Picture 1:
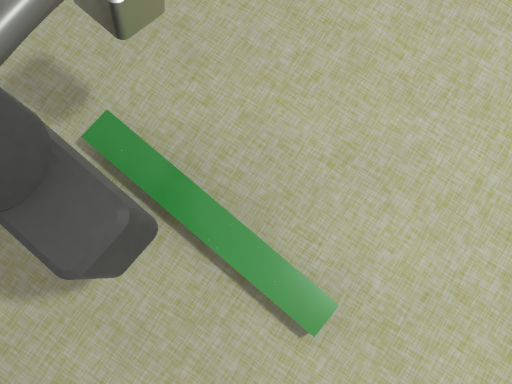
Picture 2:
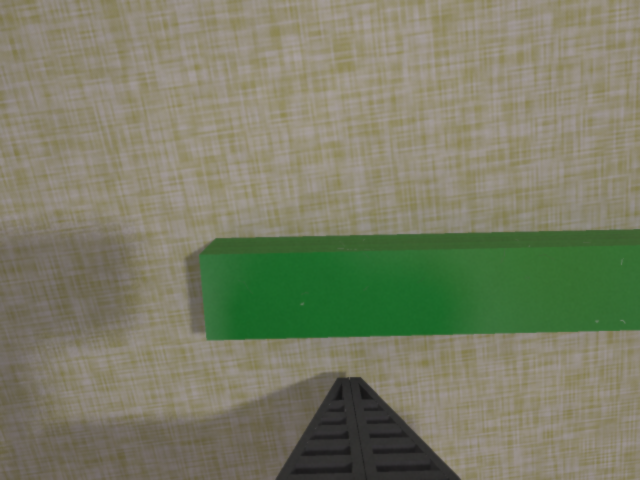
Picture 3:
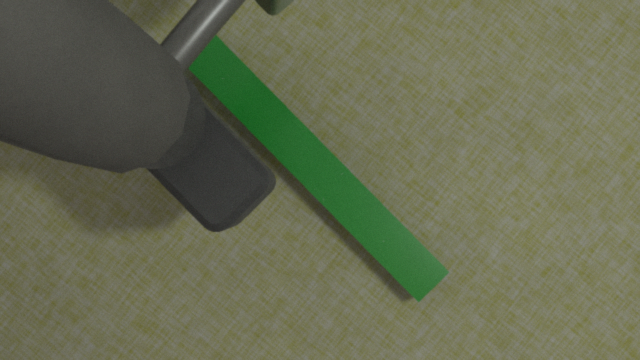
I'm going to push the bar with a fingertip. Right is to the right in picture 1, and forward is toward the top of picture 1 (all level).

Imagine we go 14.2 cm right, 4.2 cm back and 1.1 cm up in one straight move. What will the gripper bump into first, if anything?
The bar
